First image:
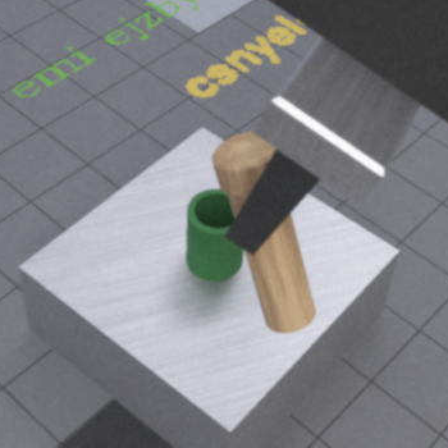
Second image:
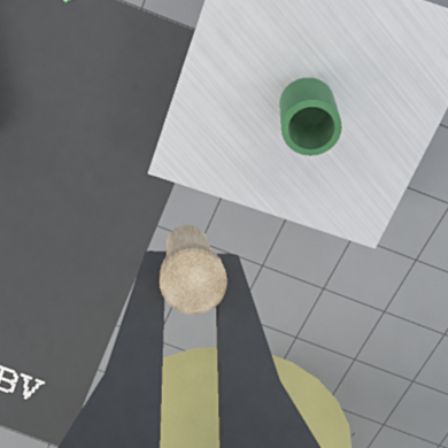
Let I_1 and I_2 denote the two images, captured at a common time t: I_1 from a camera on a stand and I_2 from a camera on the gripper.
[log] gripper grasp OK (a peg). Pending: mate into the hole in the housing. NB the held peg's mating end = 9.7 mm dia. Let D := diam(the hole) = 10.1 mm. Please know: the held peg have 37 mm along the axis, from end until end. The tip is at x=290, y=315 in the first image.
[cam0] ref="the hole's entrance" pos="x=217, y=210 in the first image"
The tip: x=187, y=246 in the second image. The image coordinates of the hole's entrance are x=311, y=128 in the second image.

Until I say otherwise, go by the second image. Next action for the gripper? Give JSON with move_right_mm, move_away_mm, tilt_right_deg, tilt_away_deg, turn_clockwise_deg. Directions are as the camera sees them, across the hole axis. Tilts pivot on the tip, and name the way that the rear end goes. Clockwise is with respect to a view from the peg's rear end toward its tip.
{"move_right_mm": 26.5, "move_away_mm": -25.3, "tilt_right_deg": -7, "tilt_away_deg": 21, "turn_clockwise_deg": 0}
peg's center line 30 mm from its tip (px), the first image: x=254, y=183
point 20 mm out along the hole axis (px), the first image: x=221, y=145
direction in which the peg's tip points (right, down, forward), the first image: [0.21, 0.84, 0.50]
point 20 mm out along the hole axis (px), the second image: x=318, y=165
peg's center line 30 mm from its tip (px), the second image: x=192, y=273
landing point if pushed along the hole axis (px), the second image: x=191, y=225
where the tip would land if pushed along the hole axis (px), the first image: x=285, y=344
